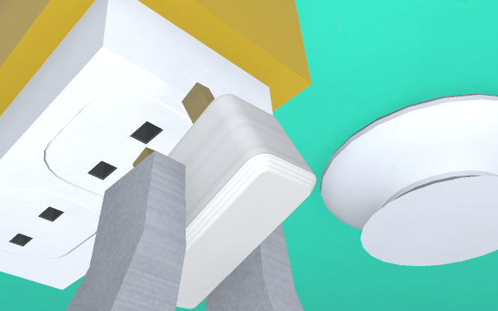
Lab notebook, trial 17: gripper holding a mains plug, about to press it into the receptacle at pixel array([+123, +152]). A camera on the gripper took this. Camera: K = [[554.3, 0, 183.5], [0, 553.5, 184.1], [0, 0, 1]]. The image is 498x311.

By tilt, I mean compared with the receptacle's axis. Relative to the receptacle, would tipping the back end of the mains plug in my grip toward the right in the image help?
No
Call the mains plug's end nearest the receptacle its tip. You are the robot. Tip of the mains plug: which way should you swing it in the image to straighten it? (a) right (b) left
a
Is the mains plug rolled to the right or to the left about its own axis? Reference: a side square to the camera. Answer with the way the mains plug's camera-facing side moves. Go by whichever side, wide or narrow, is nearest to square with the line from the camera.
left
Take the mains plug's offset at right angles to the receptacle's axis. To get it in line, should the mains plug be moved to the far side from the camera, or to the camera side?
To the far side from the camera, 17.4 mm.
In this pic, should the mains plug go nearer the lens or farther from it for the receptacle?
Farther
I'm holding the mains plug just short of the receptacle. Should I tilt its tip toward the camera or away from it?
Toward the camera.
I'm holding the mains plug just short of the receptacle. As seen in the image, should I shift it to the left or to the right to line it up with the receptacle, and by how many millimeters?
To the left, 11.9 mm
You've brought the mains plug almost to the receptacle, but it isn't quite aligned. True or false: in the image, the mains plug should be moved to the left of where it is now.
True
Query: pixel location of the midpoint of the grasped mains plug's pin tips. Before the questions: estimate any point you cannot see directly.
(168, 126)
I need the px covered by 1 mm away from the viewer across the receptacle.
2.2
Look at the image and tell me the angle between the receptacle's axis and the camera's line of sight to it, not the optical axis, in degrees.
52°
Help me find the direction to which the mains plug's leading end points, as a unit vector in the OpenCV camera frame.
[-0.30, -0.68, 0.67]
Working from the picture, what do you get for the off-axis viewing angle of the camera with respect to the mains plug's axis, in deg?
41°
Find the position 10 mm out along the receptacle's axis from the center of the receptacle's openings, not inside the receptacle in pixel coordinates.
(121, 181)
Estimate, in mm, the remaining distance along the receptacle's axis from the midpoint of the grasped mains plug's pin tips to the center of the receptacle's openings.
4.5 mm
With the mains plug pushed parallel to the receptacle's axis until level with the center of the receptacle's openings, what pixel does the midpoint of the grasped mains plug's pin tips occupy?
(168, 113)
